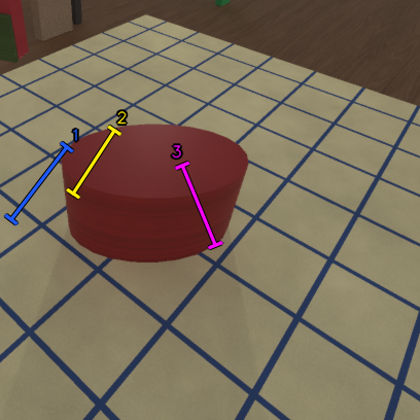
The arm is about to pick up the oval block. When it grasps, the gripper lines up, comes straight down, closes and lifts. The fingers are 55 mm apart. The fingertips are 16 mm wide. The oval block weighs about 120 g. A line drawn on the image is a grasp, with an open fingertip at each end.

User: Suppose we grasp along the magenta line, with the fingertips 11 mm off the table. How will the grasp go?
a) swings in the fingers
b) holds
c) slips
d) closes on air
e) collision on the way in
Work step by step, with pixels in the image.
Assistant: Open fingertips: (182, 165) and (215, 245)
Way in: clear.
The fingers overlap it by 32 mm from their tips.
Width at the pads: 44 mm
Once gripped, the pads press on it about 15° from head-on.
Weight: about 120 g
Center of mass: (152, 191), 24 mm horizontally from the middle of where it's gripped
The pads can hold that.
Answer: b
